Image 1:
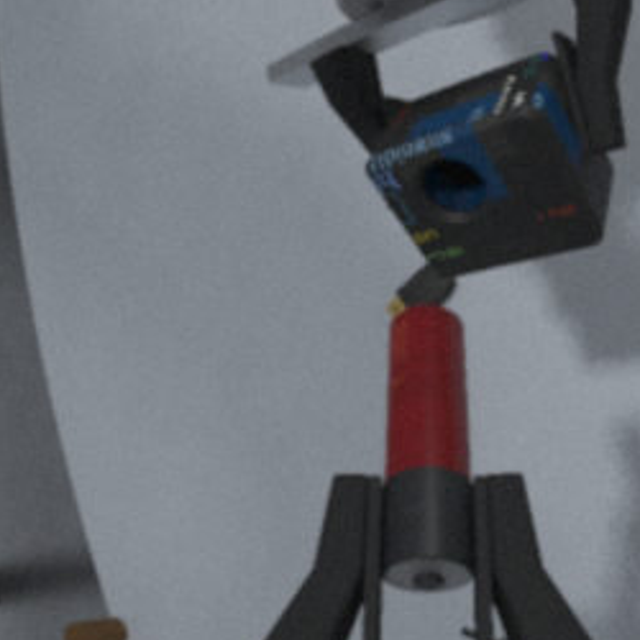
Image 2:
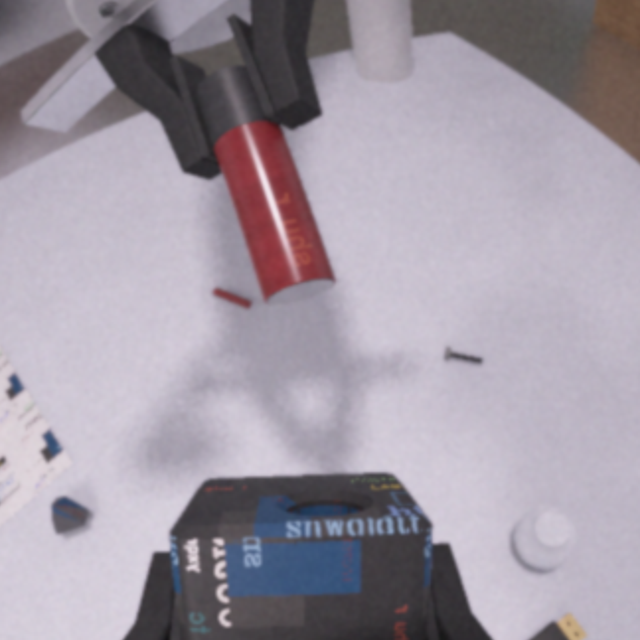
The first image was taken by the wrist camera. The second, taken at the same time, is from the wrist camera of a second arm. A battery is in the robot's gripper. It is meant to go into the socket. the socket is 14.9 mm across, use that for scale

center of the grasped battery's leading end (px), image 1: (426, 329)
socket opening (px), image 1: (451, 191)
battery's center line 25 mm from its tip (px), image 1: (427, 439)
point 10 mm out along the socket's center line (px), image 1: (439, 218)
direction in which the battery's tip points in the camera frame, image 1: [0.04, -0.80, 0.60]
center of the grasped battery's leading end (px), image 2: (300, 292)
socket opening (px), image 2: (325, 501)
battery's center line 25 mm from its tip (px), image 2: (262, 179)
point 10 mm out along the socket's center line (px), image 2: (323, 449)
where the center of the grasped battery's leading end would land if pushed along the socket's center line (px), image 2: (307, 494)
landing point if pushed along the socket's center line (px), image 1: (475, 206)
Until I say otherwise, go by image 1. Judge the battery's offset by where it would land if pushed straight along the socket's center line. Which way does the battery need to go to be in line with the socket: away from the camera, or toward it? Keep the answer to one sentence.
It needs to go toward the camera.
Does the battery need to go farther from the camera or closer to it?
Closer to the camera, by 1 mm.
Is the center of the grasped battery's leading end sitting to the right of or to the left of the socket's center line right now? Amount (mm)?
6 mm right
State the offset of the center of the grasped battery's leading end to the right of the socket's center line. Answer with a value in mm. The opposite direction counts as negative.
6
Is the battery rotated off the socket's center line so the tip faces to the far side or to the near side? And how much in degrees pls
5° to the far side
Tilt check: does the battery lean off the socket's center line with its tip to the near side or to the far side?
far side
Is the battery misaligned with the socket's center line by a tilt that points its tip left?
yes
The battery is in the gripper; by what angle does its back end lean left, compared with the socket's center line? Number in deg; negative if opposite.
-16
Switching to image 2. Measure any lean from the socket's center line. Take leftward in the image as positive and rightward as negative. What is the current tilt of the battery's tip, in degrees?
-15°
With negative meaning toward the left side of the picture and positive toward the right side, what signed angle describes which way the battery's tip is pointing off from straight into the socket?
+15°
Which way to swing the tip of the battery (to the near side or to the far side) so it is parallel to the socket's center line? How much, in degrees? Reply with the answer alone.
8° to the far side
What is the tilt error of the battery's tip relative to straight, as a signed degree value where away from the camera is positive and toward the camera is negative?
-8°
